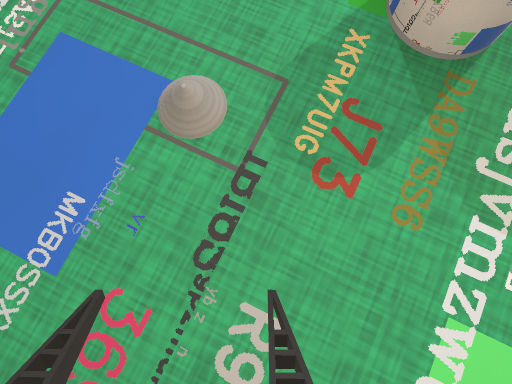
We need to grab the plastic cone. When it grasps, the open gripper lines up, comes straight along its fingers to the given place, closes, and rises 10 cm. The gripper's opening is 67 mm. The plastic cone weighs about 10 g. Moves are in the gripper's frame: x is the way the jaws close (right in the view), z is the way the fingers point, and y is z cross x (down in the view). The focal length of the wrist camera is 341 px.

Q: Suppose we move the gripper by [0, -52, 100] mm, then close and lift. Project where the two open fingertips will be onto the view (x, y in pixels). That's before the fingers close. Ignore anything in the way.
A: [149, 97] and [265, 95]

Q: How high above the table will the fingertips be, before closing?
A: 10 mm

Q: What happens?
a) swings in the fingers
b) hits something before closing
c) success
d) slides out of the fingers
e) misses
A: d
